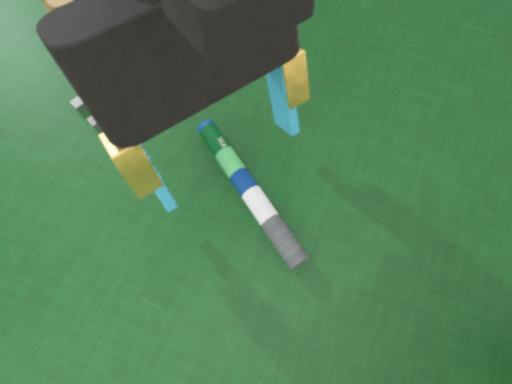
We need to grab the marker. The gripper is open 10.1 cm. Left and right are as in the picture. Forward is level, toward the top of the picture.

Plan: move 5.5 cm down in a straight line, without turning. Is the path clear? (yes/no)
no
